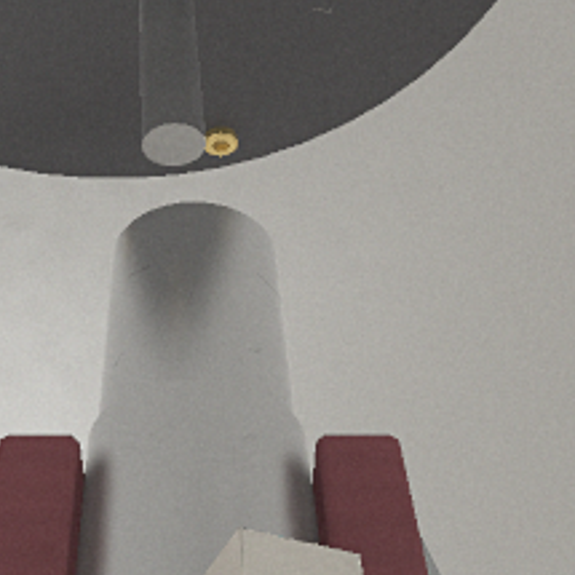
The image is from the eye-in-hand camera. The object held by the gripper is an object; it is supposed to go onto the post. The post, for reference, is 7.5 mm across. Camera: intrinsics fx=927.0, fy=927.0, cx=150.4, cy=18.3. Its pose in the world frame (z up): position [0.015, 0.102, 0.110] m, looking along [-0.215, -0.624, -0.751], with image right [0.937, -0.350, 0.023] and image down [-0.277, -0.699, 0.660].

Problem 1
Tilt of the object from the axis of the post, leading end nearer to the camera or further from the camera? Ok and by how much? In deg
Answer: 9° further
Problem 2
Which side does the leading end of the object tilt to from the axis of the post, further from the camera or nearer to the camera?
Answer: further
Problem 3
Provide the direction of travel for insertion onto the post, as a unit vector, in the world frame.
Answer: [0.00, 0.00, -1.00]
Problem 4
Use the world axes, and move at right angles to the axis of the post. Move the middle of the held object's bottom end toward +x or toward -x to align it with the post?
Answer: -x
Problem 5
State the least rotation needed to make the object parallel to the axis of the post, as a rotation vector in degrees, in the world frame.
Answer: [9, 0, 0]
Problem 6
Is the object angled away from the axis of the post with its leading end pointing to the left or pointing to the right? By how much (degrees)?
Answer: 2° right
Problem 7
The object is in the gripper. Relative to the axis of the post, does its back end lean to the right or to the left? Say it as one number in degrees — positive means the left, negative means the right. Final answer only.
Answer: 2
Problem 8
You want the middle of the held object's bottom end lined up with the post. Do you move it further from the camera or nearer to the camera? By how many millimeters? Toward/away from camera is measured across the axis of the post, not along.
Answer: 6.4 mm further
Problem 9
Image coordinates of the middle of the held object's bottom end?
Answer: (194, 260)
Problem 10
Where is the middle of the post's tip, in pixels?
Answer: (173, 145)
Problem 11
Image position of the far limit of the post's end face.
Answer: (175, 165)
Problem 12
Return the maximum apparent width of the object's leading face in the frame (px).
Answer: 165
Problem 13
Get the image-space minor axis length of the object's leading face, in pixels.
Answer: 116
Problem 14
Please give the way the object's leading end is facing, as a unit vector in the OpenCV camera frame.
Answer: [0.03, -0.53, 0.85]
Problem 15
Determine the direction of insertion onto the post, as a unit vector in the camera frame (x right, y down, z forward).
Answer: [-0.02, -0.66, 0.75]
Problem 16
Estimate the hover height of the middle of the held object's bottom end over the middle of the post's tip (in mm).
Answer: 20.2
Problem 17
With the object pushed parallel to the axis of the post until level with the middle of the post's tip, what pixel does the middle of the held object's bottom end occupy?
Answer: (183, 106)
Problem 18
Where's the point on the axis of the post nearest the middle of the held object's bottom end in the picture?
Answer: (182, 298)
